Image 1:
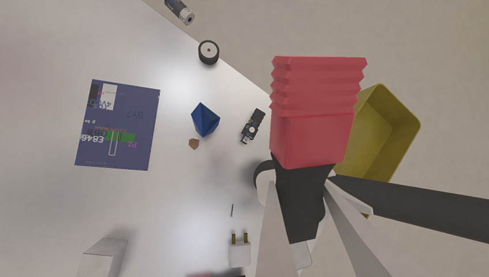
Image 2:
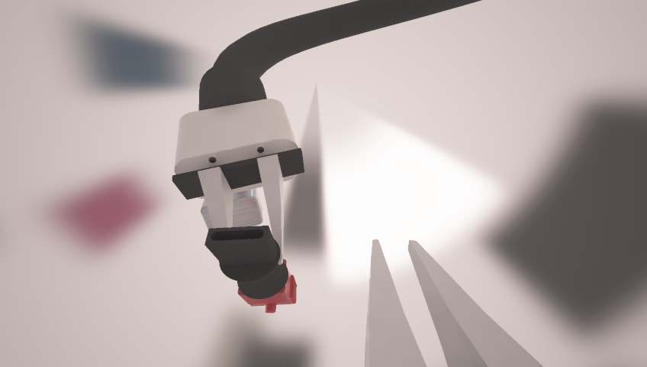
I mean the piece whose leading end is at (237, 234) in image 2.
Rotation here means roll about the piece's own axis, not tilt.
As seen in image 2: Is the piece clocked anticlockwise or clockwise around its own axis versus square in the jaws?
clockwise

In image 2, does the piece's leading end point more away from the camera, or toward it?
toward
